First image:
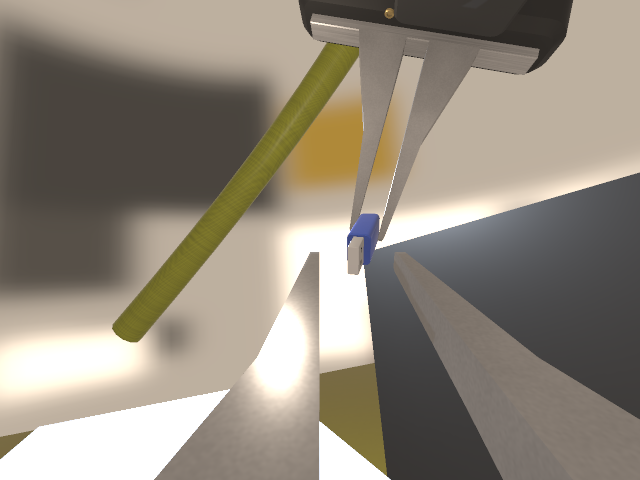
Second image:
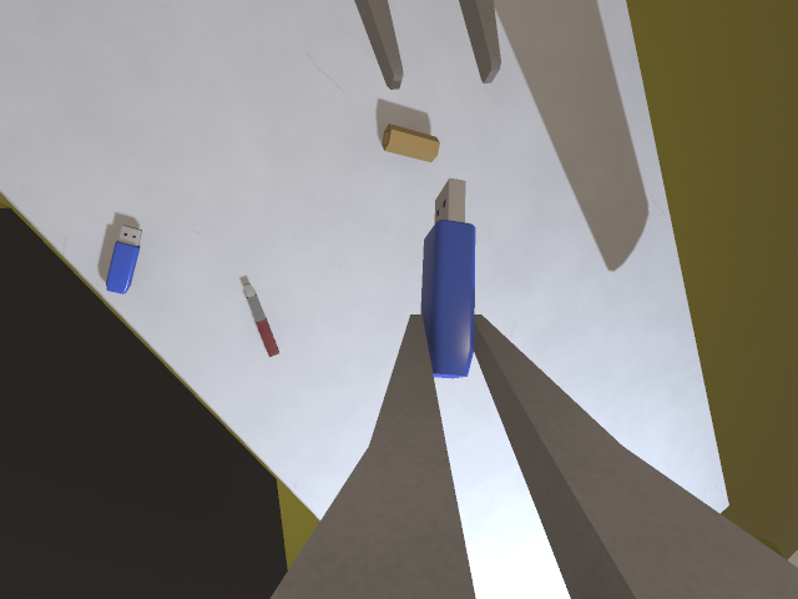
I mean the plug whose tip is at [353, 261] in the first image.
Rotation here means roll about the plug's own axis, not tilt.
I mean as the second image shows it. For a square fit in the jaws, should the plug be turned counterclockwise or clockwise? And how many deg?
12° counterclockwise
